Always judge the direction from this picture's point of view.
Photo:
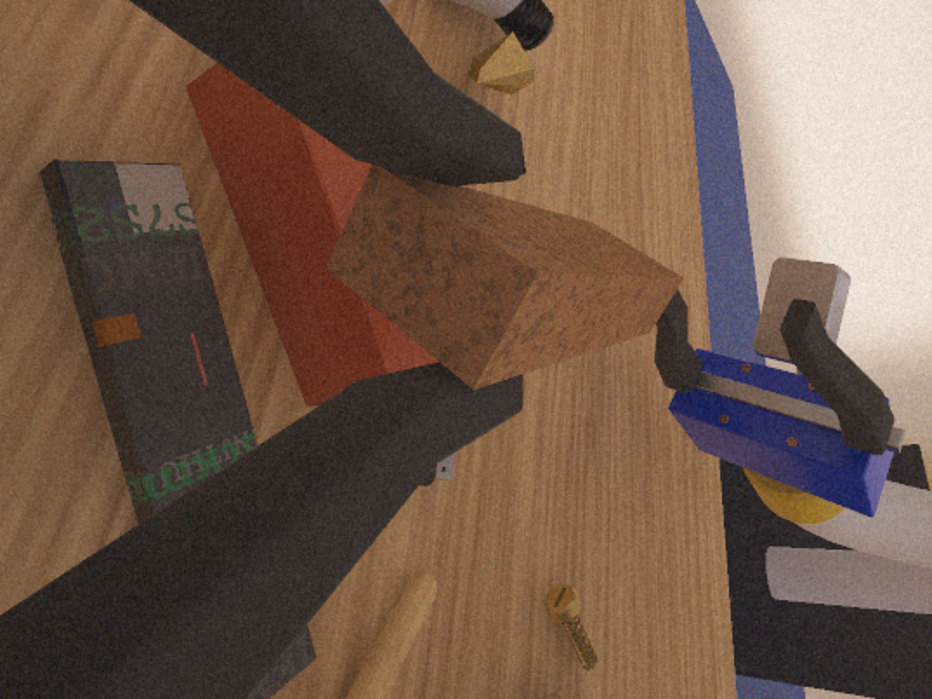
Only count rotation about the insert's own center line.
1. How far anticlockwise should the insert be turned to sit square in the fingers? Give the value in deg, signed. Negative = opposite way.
+31.9
